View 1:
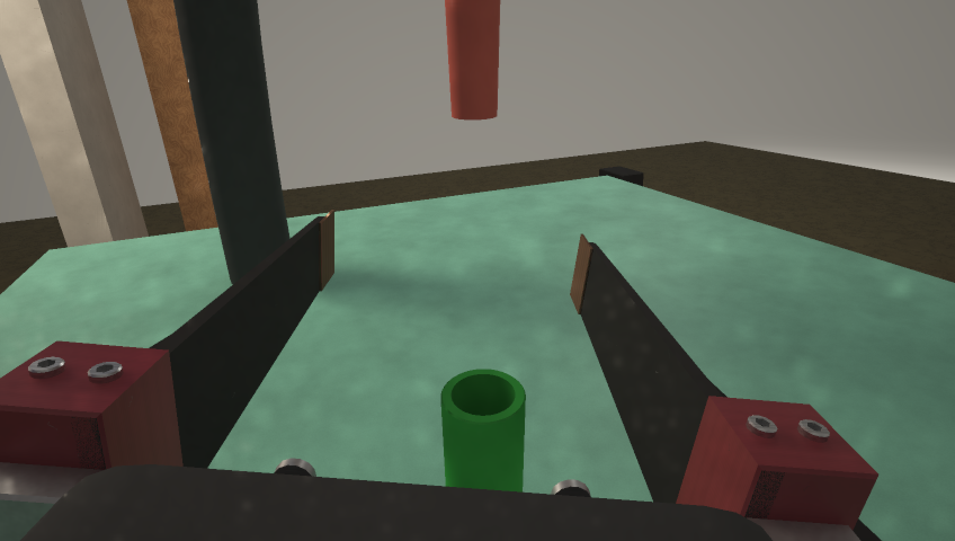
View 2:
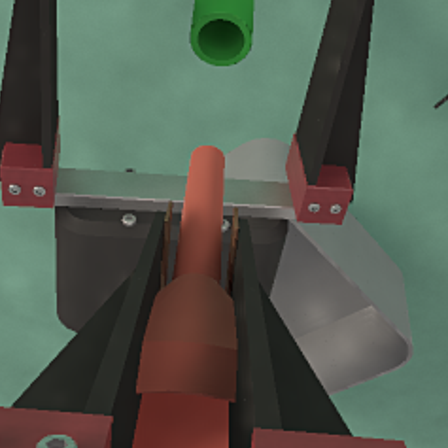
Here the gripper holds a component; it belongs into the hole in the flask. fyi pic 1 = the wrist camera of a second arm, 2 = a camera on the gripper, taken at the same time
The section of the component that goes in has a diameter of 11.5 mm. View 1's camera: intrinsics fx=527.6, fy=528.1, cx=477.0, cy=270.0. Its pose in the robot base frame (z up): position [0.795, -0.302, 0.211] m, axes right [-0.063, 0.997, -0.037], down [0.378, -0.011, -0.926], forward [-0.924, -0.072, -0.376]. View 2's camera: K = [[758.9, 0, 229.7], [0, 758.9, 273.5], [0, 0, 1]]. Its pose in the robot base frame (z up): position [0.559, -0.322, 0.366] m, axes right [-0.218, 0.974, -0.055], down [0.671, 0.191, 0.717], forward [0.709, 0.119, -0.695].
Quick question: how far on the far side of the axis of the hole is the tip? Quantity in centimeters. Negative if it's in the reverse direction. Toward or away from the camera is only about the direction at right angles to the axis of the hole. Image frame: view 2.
-0.58
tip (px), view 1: (474, 115)
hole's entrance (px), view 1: (483, 393)
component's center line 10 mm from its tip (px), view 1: (473, 62)
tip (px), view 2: (207, 158)
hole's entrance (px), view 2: (221, 40)
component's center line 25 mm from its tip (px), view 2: (201, 224)
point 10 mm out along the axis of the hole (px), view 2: (219, 57)
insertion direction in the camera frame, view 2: [0.04, -0.76, 0.64]
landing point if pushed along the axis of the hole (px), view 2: (220, 24)
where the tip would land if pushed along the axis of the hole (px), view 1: (478, 379)
